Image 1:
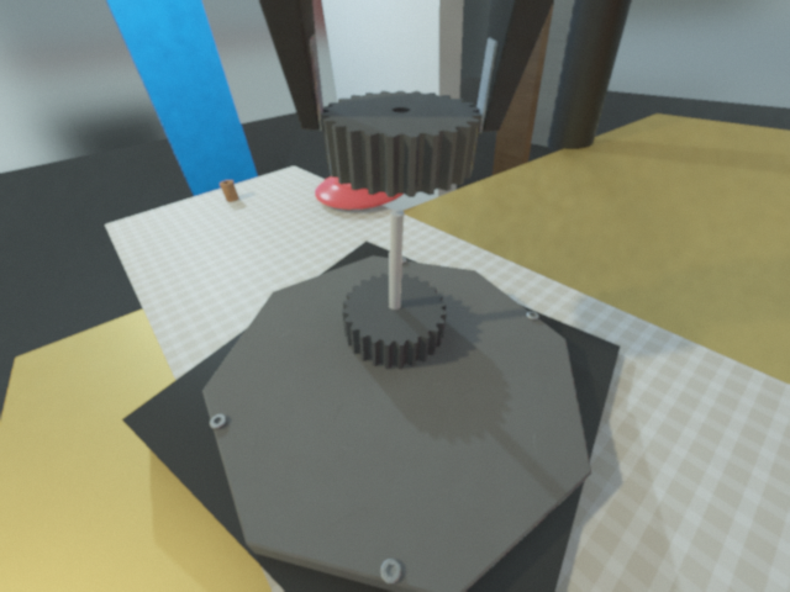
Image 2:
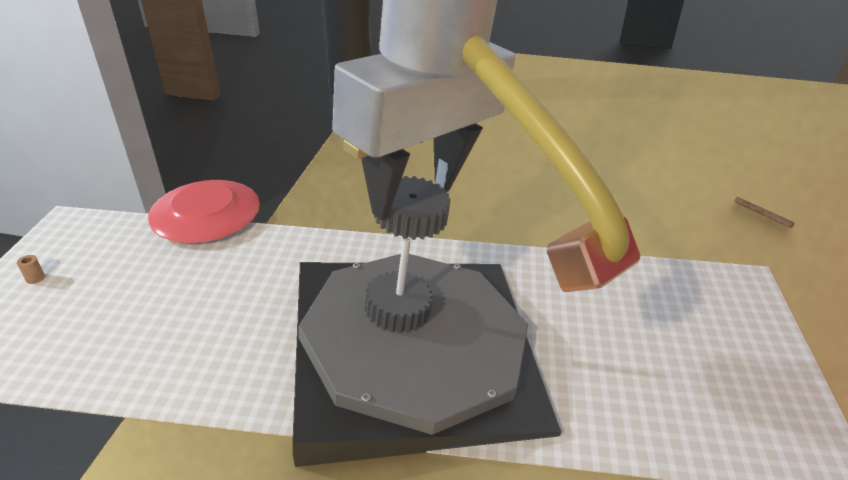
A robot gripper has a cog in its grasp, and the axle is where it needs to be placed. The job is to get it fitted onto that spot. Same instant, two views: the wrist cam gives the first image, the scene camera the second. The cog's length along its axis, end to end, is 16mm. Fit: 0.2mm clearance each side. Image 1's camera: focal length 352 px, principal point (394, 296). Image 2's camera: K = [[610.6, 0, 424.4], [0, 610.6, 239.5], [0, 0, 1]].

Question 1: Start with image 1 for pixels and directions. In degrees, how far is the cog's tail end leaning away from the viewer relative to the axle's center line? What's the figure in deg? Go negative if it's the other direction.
0

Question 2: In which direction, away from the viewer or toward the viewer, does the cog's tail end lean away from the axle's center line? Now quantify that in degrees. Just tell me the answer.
0°

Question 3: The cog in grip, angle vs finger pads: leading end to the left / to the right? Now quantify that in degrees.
right, 1°

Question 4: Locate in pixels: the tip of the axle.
(397, 212)

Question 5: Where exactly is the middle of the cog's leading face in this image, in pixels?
(400, 163)

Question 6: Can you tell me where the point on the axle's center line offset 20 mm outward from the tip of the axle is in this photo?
(398, 157)

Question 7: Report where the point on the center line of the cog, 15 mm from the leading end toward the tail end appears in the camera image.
(401, 114)

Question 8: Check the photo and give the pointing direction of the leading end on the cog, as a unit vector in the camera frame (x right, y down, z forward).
[0.00, 0.74, 0.68]

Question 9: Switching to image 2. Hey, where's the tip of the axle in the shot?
(406, 239)

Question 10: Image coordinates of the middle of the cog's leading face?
(410, 217)

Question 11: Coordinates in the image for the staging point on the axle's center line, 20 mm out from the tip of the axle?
(410, 214)

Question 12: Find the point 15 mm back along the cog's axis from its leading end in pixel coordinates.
(413, 197)

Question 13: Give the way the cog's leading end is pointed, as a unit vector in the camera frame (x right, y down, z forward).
[-0.11, 0.79, 0.61]

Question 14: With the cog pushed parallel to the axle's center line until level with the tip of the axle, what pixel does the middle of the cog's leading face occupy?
(407, 239)

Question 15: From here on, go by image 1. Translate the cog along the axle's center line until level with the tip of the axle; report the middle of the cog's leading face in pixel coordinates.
(399, 212)
